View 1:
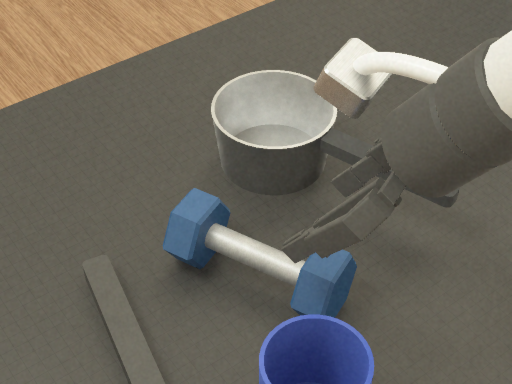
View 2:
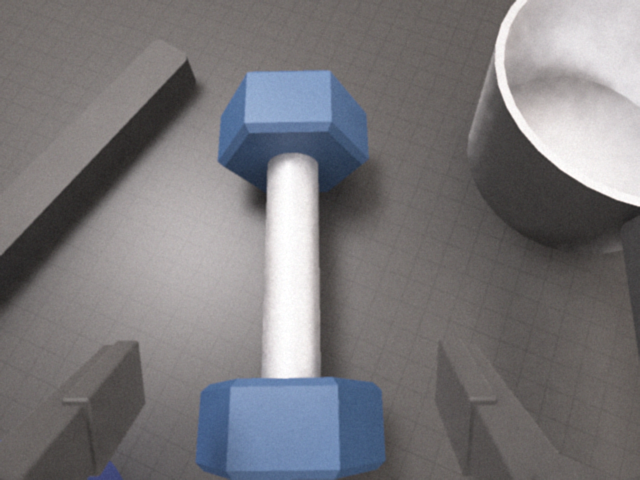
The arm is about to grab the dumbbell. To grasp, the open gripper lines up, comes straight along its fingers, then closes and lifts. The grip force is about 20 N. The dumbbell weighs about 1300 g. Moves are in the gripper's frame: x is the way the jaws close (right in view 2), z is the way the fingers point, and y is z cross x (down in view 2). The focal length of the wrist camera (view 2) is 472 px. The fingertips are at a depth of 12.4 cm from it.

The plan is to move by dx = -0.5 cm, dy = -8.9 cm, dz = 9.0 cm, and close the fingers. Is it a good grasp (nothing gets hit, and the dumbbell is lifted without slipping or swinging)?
No.

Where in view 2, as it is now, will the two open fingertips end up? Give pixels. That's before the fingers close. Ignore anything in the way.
[190, 56] and [383, 54]

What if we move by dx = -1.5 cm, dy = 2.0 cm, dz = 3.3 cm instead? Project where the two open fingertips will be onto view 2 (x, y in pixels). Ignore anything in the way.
[141, 374] and [366, 373]

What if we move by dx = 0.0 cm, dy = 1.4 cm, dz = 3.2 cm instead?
[183, 360] and [414, 360]

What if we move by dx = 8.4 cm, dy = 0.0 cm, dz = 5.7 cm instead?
[419, 293] and [625, 292]

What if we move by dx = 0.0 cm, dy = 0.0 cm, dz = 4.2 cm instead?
[187, 309] and [408, 308]

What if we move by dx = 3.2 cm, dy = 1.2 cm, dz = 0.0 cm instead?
[265, 412] and [554, 411]

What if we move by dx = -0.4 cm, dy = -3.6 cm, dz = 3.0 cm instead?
[154, 216] and [406, 214]

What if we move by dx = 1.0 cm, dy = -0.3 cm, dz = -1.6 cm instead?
[158, 400] and [498, 399]
